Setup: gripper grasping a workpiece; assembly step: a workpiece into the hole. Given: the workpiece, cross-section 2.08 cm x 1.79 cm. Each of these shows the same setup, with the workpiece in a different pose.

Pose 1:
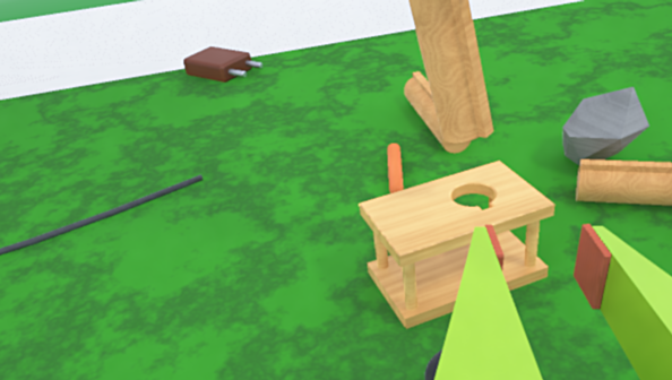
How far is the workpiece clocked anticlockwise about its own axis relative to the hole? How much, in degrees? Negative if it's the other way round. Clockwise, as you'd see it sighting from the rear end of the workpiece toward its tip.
23
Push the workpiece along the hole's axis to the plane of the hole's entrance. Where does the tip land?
(465, 196)

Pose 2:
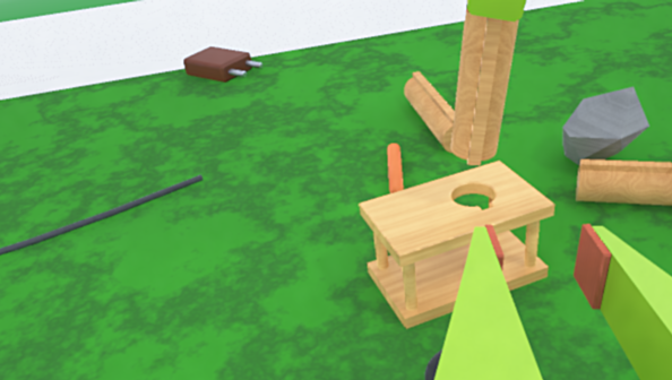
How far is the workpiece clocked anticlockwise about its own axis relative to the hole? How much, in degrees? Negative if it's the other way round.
-28
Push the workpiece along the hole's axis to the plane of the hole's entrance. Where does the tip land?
(473, 193)

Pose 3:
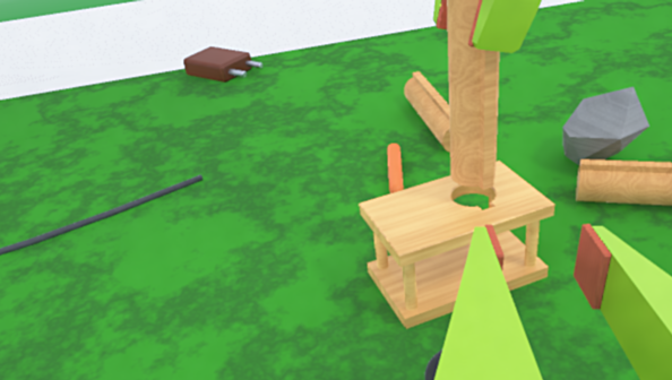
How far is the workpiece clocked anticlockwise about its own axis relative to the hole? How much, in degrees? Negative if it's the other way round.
0
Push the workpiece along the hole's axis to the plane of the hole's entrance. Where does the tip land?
(473, 193)

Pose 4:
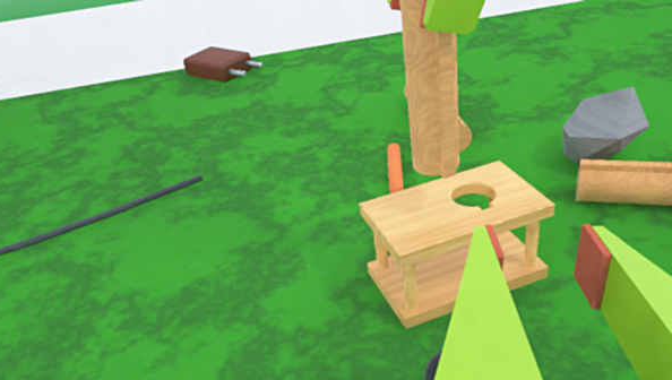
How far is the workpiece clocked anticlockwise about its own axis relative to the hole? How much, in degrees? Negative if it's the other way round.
0
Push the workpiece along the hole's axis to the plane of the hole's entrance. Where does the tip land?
(437, 203)

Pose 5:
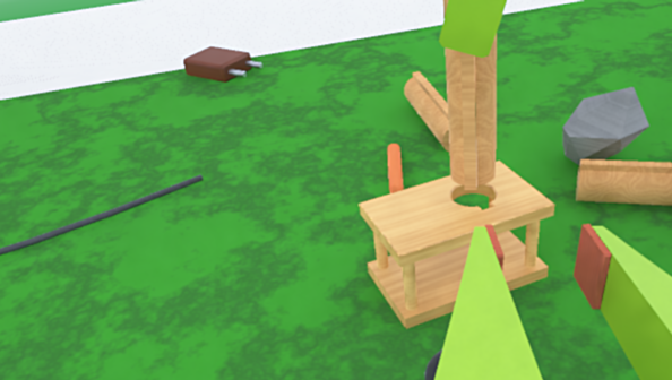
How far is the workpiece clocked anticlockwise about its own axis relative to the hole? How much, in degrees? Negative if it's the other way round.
-34
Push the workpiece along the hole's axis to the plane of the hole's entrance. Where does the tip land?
(473, 193)

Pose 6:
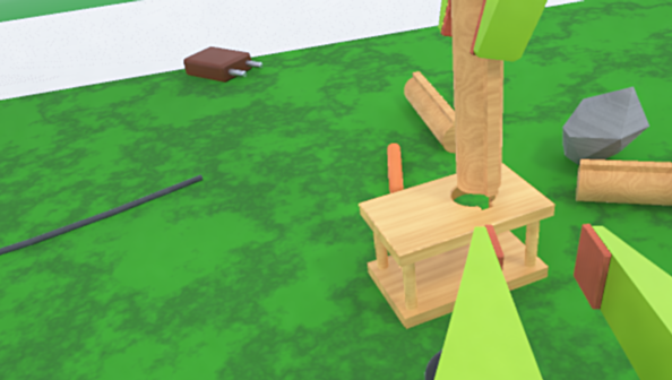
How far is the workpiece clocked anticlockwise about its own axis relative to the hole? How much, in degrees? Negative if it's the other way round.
-3
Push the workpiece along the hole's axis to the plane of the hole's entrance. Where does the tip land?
(478, 194)

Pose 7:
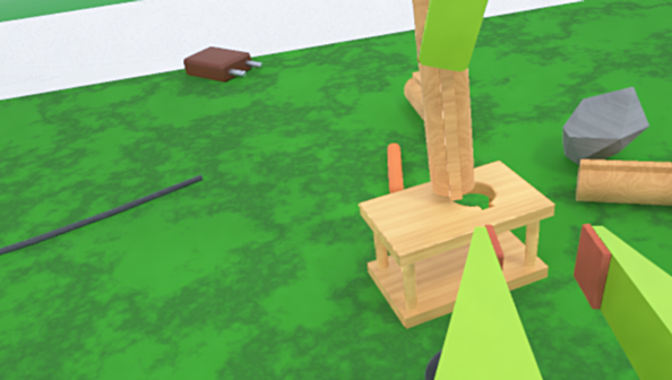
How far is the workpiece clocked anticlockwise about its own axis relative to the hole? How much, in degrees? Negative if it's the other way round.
-21
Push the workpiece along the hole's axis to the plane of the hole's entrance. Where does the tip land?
(453, 190)
